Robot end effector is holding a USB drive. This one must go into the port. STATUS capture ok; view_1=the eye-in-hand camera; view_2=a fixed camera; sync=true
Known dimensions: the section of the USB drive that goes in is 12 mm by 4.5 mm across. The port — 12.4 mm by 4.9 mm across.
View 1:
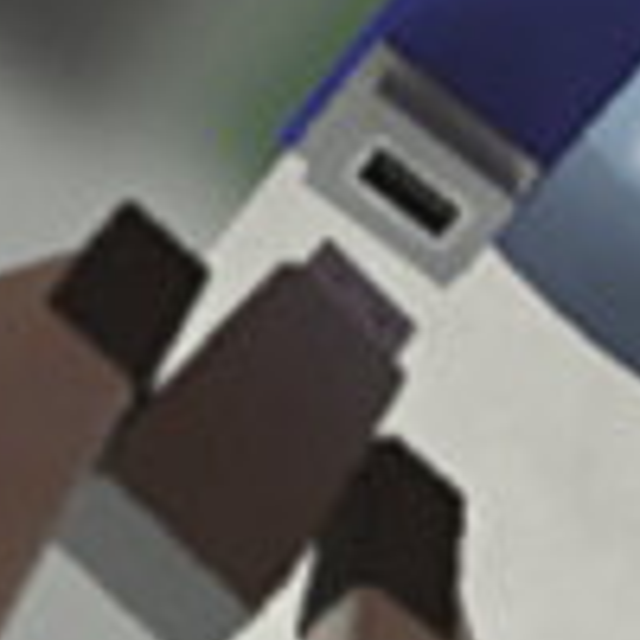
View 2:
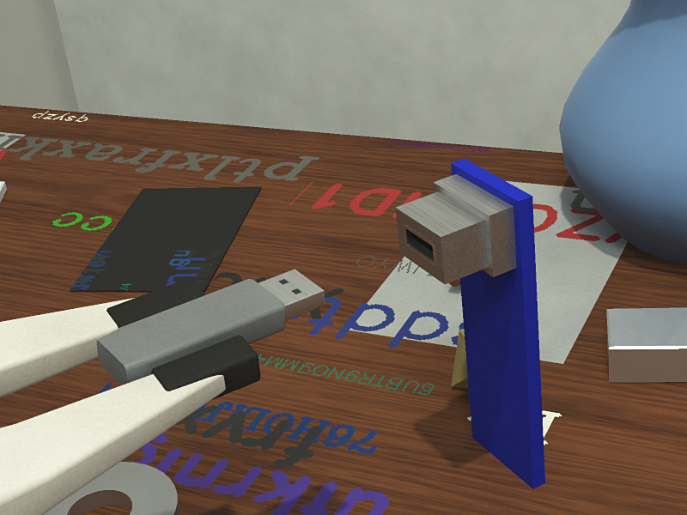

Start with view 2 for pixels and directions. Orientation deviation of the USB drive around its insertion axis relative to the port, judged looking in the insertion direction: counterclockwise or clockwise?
clockwise

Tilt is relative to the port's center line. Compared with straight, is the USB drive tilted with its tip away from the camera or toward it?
It's tilted with its tip away from the camera.

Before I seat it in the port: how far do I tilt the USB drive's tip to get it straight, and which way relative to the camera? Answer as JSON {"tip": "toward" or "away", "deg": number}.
{"tip": "toward", "deg": 8.8}

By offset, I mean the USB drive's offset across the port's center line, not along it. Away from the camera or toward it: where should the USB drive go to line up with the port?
Away from it

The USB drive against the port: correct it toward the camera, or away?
away
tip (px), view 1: (359, 294)
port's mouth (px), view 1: (409, 193)
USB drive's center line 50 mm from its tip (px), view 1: (163, 552)
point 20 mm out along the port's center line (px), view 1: (394, 252)
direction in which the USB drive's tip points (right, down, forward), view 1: [0.14, -0.38, 0.92]
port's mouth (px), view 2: (419, 245)
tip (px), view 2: (309, 286)
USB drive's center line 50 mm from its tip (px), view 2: (123, 360)
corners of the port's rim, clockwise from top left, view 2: (405, 228), (432, 245), (434, 263), (407, 244)
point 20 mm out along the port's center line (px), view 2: (350, 271)
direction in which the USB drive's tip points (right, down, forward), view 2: [0.80, -0.31, 0.52]
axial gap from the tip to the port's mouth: 32 mm
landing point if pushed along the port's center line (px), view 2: (423, 243)
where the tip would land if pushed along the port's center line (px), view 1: (389, 192)
